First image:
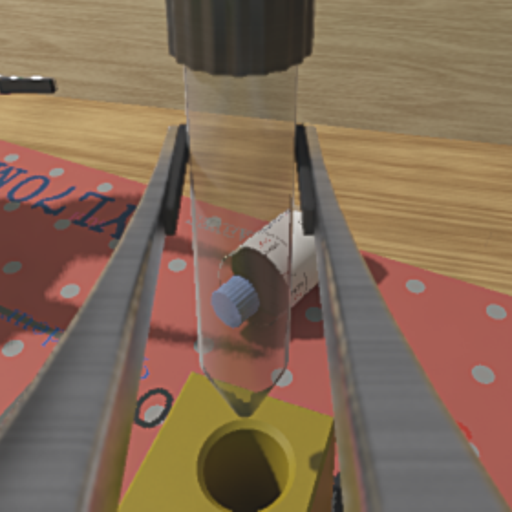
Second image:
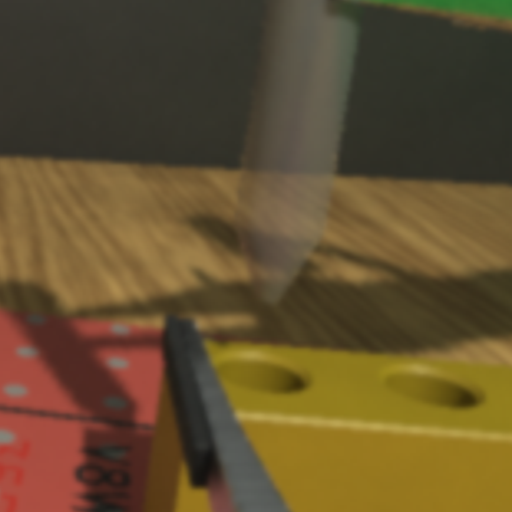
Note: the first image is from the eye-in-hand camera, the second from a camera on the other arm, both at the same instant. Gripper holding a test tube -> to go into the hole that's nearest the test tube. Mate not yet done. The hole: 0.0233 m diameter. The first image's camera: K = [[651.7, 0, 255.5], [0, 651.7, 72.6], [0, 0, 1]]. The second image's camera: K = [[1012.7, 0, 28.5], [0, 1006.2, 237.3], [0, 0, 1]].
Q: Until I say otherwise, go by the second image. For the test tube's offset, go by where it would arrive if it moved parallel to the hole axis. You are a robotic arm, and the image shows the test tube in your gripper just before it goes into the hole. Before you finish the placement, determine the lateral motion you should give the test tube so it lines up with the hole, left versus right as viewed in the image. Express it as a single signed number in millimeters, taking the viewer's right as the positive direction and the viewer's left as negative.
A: +1.4 mm
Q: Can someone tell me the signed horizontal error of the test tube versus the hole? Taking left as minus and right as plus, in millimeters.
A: -1.4 mm
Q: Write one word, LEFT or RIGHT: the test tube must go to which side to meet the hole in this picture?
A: RIGHT
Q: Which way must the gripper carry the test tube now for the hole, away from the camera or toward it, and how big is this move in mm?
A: Away from the camera, 0.9 mm.
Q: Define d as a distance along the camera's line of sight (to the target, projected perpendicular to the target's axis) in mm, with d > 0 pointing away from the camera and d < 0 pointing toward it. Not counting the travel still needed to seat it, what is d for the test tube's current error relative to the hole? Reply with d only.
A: -0.9
